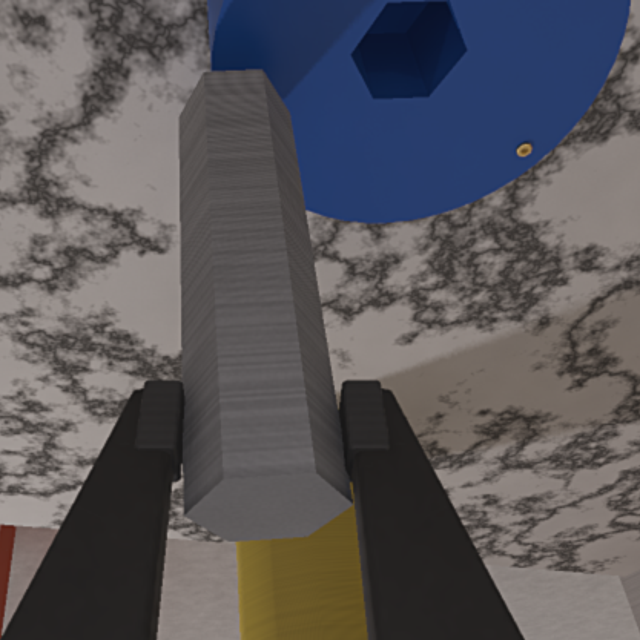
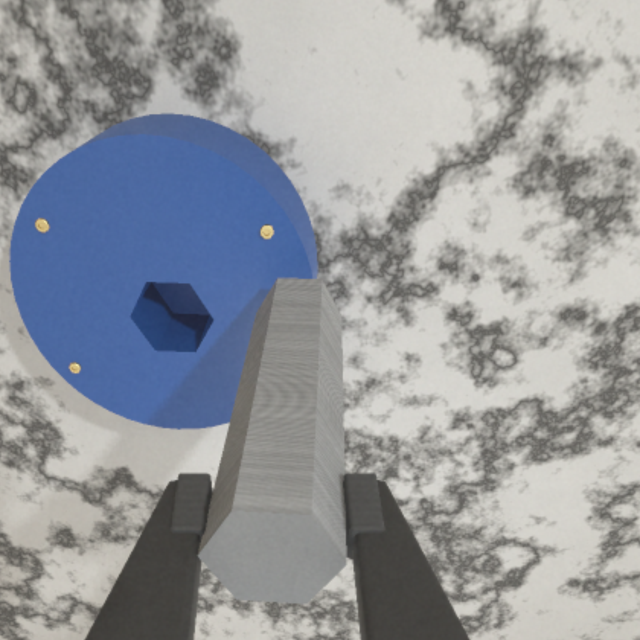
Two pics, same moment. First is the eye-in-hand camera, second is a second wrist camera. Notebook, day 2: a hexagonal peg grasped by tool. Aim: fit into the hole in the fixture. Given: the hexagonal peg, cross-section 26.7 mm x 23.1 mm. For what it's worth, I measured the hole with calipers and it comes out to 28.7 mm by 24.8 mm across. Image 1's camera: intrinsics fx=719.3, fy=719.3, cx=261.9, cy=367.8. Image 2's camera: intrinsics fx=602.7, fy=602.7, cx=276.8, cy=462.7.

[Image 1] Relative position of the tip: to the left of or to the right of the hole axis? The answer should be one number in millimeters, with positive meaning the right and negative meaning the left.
-43.6
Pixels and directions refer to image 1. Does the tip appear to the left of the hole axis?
Yes
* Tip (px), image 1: (234, 115)
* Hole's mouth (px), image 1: (409, 52)
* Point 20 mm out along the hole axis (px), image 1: (426, 101)
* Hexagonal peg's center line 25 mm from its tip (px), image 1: (240, 184)
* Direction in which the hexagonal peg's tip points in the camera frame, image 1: [-0.08, -0.81, 0.58]
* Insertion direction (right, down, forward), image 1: [-0.07, -0.81, 0.58]
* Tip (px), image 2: (298, 314)
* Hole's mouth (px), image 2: (171, 318)
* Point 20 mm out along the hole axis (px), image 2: (158, 346)
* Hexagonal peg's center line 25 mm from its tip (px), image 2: (294, 353)
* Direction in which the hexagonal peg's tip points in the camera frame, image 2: [0.08, -0.62, 0.78]
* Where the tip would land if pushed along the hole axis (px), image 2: (300, 300)
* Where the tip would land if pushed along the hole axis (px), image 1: (232, 88)
